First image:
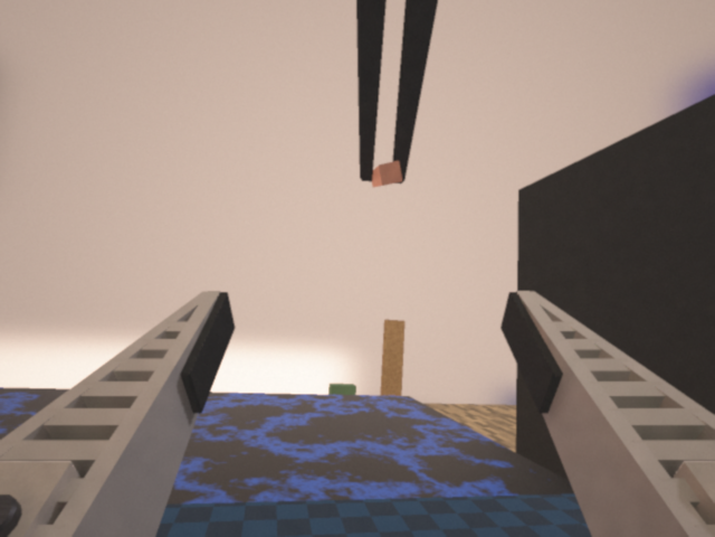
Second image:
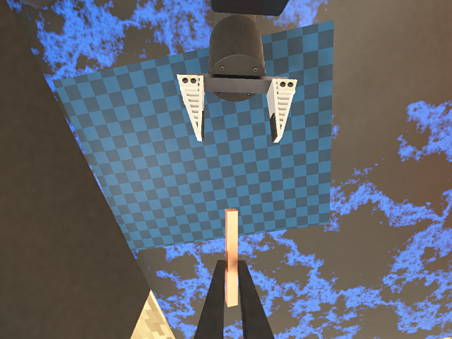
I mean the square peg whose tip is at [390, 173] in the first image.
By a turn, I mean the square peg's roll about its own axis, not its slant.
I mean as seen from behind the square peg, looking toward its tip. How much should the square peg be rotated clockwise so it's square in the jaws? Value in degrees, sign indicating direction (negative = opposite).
-16
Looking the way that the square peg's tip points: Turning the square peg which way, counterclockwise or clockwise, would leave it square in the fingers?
counterclockwise
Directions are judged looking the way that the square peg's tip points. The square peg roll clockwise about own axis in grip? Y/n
yes
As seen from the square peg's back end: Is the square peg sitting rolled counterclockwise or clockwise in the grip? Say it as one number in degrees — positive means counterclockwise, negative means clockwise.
-16
